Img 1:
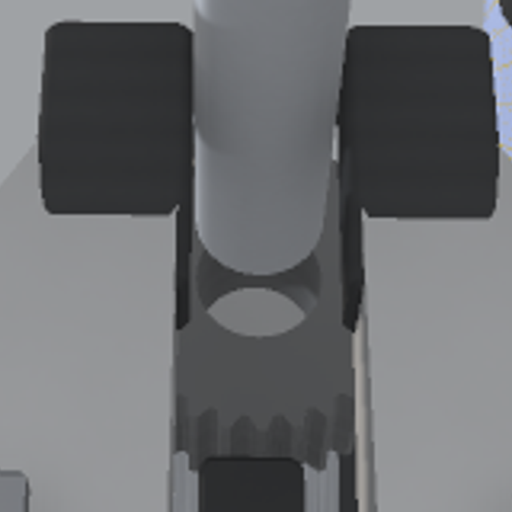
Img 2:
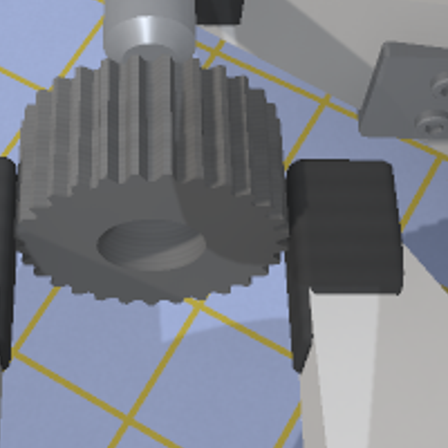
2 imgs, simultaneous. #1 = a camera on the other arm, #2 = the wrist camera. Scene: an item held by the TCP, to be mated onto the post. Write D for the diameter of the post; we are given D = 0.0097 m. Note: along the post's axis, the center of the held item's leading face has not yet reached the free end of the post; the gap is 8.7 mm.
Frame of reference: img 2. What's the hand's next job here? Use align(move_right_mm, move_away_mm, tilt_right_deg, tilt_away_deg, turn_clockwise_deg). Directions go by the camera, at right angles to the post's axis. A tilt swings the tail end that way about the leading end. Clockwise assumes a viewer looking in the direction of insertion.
align(0.0, -0.2, 0, 0, 0)
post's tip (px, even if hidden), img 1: (258, 228)
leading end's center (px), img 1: (258, 278)
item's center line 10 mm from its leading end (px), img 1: (255, 328)
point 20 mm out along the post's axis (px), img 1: (252, 334)
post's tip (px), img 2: (149, 60)
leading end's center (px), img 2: (150, 133)
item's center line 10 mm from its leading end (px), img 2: (151, 221)
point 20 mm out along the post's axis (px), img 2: (151, 232)
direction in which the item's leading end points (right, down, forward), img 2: [0.01, -0.85, 0.52]
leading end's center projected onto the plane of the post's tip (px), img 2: (149, 62)
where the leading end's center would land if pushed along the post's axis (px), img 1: (261, 228)
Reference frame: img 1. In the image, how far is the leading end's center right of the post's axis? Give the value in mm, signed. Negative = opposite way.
+0.2
